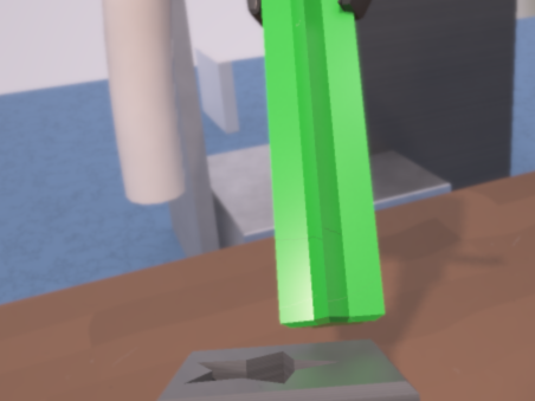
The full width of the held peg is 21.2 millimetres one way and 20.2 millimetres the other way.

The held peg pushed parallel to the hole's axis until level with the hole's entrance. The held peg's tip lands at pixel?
(335, 339)
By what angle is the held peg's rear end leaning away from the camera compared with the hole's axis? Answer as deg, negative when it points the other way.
11
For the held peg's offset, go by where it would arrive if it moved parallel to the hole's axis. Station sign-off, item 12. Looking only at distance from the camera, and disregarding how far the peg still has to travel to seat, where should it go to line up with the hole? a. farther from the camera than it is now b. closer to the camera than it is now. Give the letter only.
b
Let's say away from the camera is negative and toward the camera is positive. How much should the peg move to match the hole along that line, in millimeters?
+23 mm
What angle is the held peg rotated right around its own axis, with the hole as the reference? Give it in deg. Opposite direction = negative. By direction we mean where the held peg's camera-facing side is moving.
-27
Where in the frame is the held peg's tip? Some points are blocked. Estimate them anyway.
(334, 324)
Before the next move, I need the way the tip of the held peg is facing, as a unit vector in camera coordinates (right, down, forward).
[0.08, 0.95, -0.29]
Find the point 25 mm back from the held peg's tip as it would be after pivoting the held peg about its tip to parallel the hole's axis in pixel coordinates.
(327, 203)
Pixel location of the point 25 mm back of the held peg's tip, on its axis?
(324, 207)
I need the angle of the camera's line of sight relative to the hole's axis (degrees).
79 degrees
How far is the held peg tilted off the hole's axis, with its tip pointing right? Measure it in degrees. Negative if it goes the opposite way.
1
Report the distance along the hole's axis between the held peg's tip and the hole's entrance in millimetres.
3 mm
